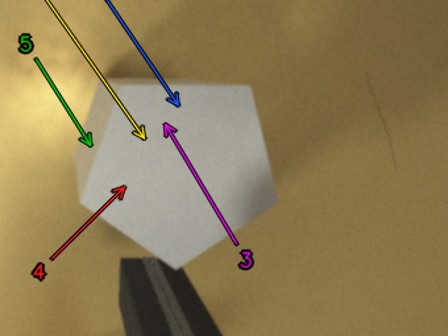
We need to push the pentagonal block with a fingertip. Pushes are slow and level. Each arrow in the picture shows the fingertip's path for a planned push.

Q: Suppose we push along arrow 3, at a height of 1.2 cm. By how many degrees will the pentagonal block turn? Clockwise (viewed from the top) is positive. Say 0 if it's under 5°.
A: -33
